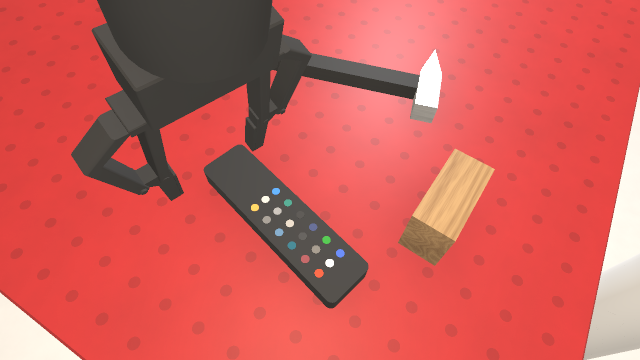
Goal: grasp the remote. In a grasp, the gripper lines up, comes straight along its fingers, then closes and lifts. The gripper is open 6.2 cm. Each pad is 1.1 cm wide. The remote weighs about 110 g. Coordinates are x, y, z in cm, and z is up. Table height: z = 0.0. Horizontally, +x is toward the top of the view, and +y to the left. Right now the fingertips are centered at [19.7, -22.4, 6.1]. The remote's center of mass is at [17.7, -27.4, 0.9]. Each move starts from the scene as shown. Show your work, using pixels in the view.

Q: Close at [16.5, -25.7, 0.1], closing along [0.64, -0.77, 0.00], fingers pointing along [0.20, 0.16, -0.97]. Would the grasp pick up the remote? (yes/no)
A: Open fingertips: [230, 256] and [289, 215]
Their height above the table: 0.1 cm
Way in: a finger hits the remote at [298, 212].
Answer: no

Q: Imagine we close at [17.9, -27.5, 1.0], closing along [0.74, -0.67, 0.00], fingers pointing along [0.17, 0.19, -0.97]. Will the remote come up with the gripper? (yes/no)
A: Open fingertips: [255, 241] and [306, 195]
Their height above the table: 1.0 cm
Way in: clear.
The fingers overlap it by 1.0 cm from their tips.
Width at the pads: 4.5 cm
Once gripped, the pads press on it head-on.
Weight: about 110 g
Center of mass: [281, 218]
The pads can hold that.
Answer: yes

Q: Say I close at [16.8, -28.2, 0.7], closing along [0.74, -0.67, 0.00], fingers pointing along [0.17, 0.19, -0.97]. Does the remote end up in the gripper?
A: Open fingertips: [263, 254] and [313, 206]
Their height above the table: 0.7 cm
Way in: clear.
The fingers overlap it by 1.3 cm from their tips.
Width at the pads: 4.5 cm
Once gripped, the pads press on it head-on.
Weight: about 110 g
Center of mass: [281, 218]
The pads can hold that.
Answer: Yes
